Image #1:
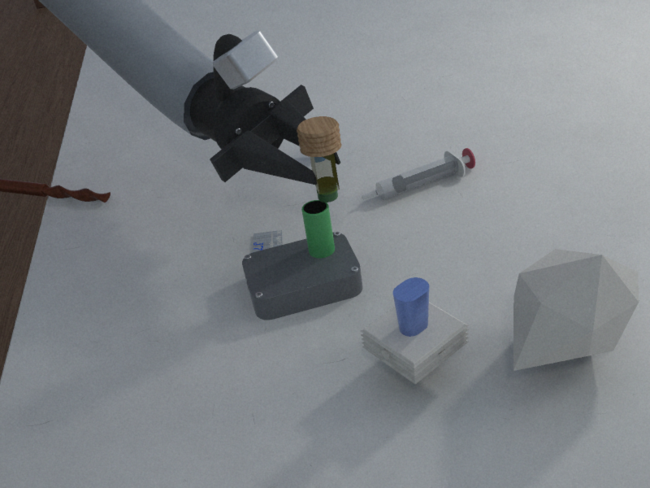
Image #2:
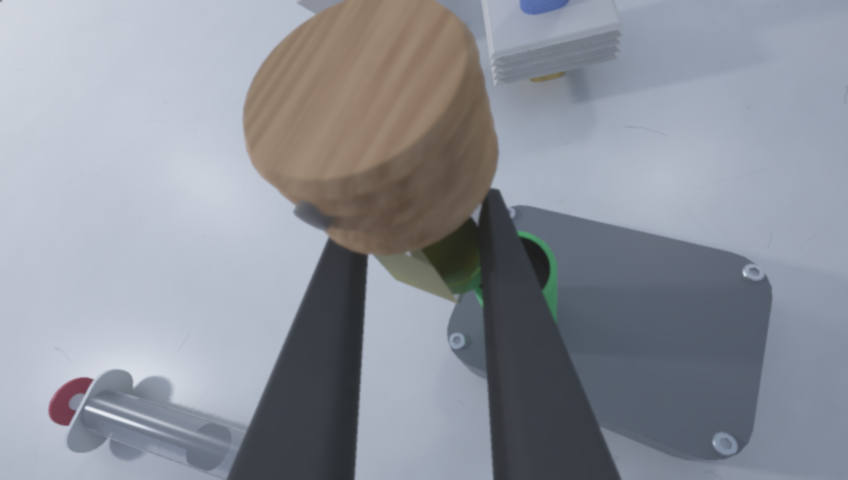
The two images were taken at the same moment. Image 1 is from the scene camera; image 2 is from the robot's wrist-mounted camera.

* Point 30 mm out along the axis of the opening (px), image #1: [309, 172]
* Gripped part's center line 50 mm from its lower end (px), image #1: [319, 135]
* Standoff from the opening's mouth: 3.2 mm
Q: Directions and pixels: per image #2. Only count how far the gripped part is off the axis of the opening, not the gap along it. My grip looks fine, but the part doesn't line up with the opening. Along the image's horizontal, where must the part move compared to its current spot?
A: To the right of it.
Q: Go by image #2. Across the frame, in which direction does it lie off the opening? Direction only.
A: left
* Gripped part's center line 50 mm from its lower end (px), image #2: [375, 124]
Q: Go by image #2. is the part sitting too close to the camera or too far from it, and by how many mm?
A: too far from the camera, 4.0 mm
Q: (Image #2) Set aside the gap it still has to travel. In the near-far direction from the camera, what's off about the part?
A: It's too far from the camera.
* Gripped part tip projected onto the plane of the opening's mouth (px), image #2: [460, 269]
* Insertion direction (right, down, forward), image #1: [0.12, 0.80, 0.59]
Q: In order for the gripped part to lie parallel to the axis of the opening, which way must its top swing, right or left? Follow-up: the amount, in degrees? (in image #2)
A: Right, 2°
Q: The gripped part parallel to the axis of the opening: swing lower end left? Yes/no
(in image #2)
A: Yes
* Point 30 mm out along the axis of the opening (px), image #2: [496, 200]
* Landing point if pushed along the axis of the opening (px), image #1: [328, 200]
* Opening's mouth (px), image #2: [511, 268]
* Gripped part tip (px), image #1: [328, 197]
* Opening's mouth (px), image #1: [315, 207]
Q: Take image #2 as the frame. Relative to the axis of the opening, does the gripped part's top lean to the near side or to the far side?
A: Near side
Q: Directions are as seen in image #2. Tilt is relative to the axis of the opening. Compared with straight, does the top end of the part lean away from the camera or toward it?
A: toward
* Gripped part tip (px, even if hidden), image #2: [457, 264]
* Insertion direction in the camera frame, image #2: [0.26, 0.44, 0.86]
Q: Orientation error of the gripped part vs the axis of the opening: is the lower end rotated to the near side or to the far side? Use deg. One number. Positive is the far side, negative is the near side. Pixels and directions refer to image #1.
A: -2
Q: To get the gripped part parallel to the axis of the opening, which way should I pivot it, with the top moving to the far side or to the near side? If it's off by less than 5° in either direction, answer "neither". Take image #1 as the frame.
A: neither
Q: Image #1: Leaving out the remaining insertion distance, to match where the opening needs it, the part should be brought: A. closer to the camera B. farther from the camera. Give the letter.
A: A
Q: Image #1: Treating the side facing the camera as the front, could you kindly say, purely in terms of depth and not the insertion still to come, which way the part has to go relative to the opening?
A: Toward the front
